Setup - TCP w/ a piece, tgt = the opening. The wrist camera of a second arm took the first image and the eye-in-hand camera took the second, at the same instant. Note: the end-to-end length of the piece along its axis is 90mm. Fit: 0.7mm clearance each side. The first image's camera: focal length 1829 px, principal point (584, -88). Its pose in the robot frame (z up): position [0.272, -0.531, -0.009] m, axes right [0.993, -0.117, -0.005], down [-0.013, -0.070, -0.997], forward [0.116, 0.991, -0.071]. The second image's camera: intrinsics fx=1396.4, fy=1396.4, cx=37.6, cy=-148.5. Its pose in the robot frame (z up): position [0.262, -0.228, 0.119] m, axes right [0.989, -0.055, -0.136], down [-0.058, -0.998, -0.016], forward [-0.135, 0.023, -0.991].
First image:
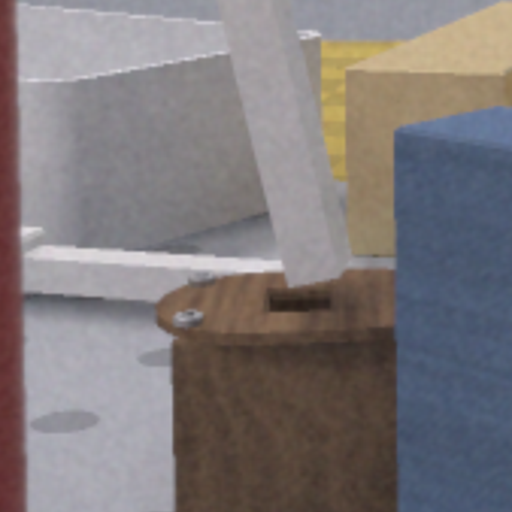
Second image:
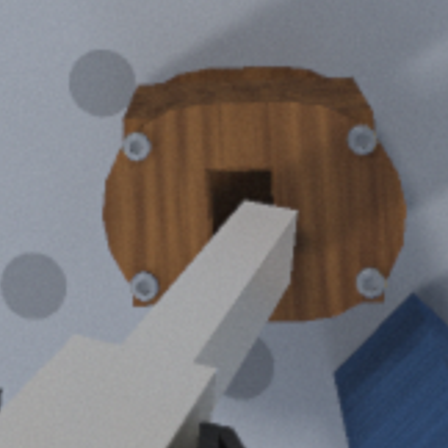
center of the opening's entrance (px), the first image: (299, 298)
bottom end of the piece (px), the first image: (321, 271)
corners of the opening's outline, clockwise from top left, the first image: (270, 288), (332, 286), (330, 309), (266, 311)
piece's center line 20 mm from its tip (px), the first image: (286, 133)
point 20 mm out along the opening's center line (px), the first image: (297, 158)
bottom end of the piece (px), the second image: (267, 241)
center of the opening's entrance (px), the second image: (243, 212)
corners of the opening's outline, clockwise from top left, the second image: (209, 172), (271, 171), (276, 252), (214, 253)
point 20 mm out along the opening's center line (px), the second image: (244, 250)
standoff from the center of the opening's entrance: 5 mm
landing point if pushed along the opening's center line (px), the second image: (266, 232)
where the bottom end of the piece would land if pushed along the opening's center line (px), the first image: (321, 303)
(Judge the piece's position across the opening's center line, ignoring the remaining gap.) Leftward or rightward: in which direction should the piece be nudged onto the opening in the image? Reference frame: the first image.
Leftward
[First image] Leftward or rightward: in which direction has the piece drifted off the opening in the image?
Rightward
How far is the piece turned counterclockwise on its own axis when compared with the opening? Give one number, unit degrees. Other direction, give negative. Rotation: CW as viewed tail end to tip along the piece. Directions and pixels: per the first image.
-9
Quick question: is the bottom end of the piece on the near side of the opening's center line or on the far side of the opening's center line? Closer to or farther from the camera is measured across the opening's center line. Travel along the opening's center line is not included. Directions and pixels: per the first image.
near side
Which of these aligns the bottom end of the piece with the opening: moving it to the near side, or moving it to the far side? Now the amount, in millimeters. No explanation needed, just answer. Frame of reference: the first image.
3 mm to the far side
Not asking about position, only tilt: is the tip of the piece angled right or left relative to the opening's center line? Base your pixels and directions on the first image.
right
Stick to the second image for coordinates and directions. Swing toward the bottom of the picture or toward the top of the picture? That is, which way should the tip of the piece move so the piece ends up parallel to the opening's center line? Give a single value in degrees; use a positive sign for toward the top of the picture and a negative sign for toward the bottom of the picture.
-1
